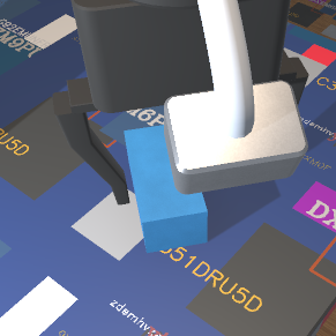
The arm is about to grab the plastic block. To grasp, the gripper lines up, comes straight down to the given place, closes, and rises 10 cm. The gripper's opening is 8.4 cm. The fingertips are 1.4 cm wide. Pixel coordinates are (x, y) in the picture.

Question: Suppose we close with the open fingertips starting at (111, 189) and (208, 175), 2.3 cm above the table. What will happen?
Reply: It's held firmly, and lifts cleanly.
